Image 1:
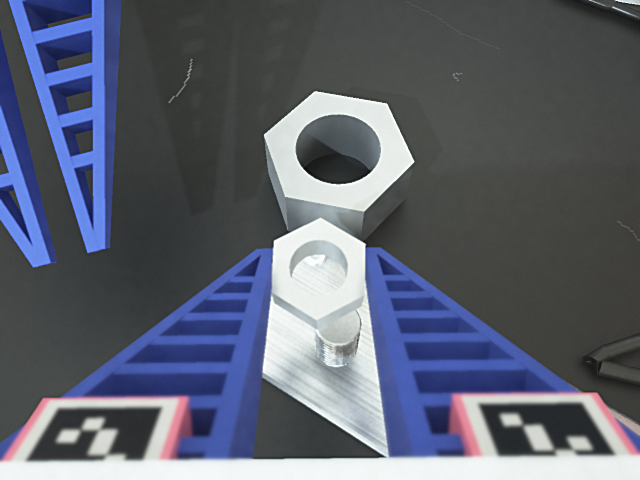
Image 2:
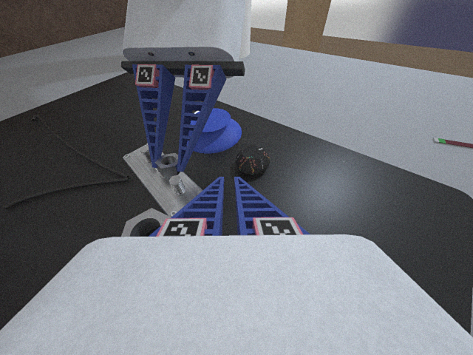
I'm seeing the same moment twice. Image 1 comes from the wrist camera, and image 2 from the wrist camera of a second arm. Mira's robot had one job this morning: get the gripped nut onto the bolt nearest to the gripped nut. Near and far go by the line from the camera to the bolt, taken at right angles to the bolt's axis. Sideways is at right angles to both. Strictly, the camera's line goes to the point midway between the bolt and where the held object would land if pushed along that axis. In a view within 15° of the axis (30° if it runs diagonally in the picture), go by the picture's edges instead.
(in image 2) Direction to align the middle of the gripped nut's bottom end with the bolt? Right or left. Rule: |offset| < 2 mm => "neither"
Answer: neither
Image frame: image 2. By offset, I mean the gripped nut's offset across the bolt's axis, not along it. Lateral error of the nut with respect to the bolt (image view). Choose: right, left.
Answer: Right
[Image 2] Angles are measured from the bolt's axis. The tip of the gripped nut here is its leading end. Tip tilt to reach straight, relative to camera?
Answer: 5° away from the camera.
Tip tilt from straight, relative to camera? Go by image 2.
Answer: 5° toward the camera.
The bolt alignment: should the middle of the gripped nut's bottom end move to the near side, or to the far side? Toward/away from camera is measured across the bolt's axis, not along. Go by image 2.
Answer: Far side
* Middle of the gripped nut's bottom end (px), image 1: (318, 280)
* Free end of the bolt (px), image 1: (338, 322)
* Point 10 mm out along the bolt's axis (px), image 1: (339, 307)
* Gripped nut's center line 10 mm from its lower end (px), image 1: (318, 267)
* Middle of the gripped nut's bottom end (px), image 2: (171, 169)
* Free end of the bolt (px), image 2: (174, 179)
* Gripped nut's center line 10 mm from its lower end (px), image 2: (168, 160)
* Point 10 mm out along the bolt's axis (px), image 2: (171, 173)
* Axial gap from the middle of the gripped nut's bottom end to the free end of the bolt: 19.2 mm
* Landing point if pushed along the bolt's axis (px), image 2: (178, 182)
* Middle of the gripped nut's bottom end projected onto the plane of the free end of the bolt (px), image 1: (318, 312)
